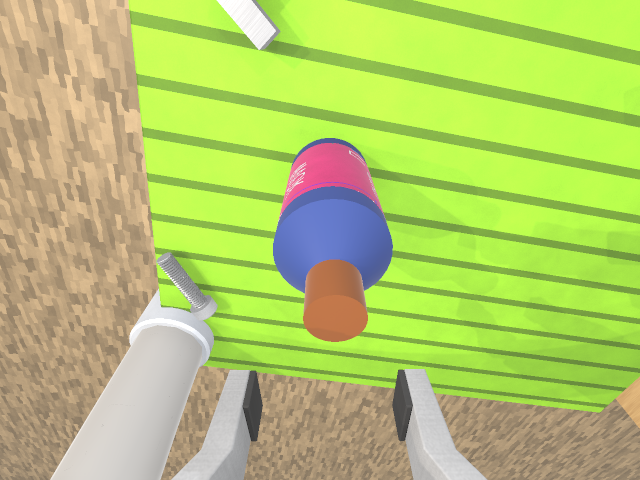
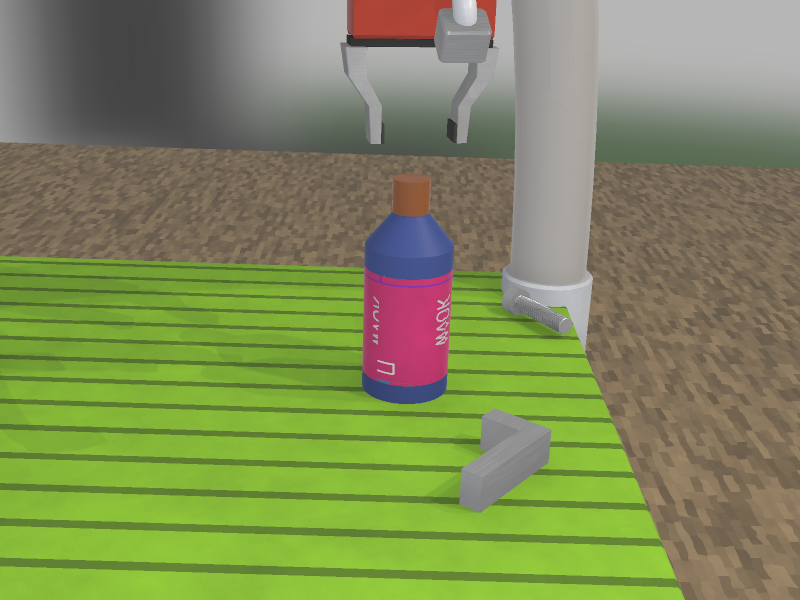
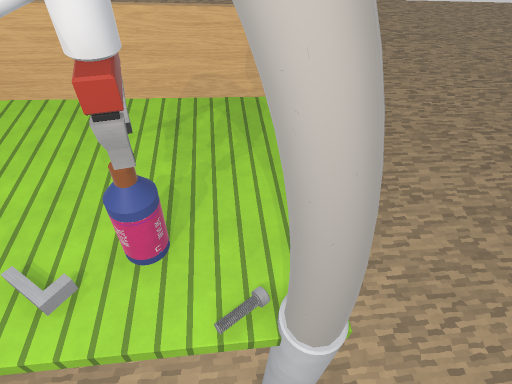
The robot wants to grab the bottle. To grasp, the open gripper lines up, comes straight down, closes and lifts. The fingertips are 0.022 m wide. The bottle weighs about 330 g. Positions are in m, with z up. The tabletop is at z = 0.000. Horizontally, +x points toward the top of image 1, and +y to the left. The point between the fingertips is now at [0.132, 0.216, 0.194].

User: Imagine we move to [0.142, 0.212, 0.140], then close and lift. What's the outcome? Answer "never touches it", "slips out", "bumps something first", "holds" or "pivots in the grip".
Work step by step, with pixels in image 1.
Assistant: Open fingertips: [283, 278] and [385, 277]
Their height above the table: 0.140 m
Way in: clear.
The fingers overlap it by 0.028 m from their tips.
Width at the pads: 0.028 m
Once gripped, the pads press on it about 20° from head-on.
Weight: about 330 g
Center of mass: [330, 213], 0.001 m horizontally from the middle of where it's gripped
The pads can hold that.
Answer: holds

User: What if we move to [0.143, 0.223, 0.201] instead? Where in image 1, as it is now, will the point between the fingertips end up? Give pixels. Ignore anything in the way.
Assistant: [307, 389]

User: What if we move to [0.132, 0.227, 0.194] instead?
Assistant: [299, 387]

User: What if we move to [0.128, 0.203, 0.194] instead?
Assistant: [360, 395]

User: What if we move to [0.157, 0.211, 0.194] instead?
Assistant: [343, 343]

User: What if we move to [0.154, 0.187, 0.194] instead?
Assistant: [411, 349]

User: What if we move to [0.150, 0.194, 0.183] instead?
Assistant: [387, 332]

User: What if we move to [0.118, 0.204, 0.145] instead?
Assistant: [349, 320]
